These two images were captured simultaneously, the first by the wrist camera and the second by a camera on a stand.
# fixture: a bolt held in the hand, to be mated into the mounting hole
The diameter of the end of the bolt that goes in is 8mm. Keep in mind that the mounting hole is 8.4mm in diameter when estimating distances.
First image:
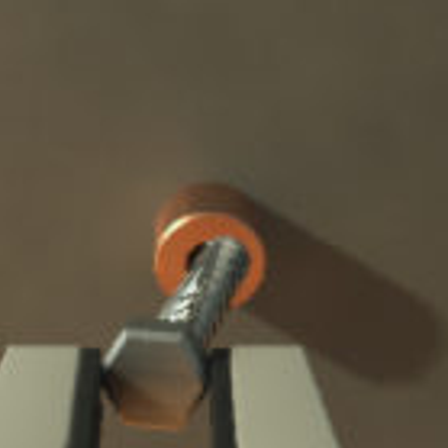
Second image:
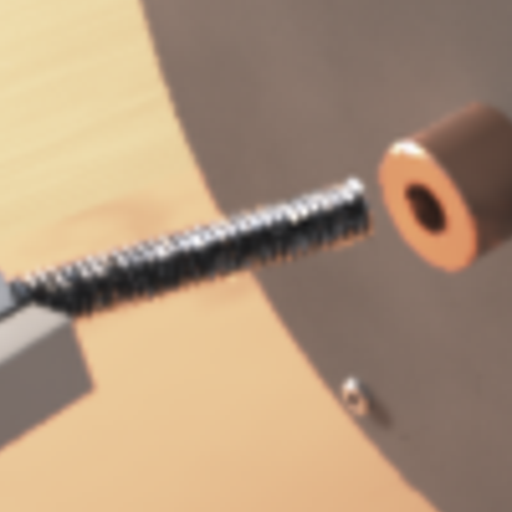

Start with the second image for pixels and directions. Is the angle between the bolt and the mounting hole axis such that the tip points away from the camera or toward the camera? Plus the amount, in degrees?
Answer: toward, 7°

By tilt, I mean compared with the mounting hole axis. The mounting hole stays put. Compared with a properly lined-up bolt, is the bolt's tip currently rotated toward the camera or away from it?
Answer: The tip is rotated 7° toward the camera.

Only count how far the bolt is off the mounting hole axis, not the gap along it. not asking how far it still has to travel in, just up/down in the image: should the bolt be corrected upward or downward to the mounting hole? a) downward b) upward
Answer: a

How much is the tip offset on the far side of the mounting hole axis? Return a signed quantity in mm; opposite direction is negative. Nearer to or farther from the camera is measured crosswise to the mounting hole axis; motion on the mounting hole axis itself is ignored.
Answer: -4.7

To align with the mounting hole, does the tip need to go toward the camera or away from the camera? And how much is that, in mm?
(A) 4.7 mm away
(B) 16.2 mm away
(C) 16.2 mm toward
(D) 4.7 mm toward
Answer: A

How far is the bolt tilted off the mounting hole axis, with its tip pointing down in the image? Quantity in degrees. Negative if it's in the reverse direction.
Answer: 13

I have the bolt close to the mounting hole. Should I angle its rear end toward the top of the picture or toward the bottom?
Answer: Bottom

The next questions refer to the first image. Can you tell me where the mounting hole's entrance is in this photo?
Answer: [210, 264]

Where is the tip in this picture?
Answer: [226, 260]

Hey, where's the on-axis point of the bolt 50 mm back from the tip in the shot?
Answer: [156, 374]

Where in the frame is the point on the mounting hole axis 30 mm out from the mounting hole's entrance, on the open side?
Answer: [215, 354]

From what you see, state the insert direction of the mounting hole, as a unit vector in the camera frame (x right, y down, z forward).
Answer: [0.00, -0.49, 0.87]

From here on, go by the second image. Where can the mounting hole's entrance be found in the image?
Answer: [426, 209]

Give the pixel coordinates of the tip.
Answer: [361, 209]

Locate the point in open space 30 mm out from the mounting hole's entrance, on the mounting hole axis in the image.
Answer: [242, 315]

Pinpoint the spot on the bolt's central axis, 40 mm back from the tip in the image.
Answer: [59, 295]

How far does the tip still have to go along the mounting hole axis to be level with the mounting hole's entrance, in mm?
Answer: 10.6 mm

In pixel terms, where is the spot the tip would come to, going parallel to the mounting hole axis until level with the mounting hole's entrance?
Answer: [425, 172]

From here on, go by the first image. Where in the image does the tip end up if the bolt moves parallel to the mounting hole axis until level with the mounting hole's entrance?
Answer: [224, 232]

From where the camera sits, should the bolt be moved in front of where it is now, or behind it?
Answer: behind

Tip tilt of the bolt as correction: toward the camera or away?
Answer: As correction, the tip should be tilted 10° toward the camera.
